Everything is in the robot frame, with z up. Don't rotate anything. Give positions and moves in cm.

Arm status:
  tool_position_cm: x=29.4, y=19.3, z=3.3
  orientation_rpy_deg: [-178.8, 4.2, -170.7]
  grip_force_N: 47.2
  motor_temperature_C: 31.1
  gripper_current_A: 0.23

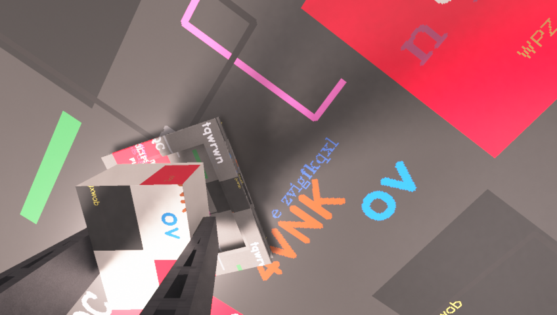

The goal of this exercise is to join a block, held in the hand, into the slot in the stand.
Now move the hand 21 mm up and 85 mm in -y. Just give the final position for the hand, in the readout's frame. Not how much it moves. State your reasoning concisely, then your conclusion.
Now at x=29.4, y=19.3, z=3.3
Move by x=0.0, y=-8.5, z=2.1
x: 29.4 + 0.0 = 29.4
y: 19.3 - 8.5 = 10.8
z: 3.3 + 2.1 = 5.4
So: x=29.4, y=10.8, z=5.4

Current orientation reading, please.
[-178.8, 4.2, -170.7]

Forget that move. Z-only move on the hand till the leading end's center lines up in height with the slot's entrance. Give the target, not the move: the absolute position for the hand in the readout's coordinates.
x=29.4, y=19.3, z=1.6
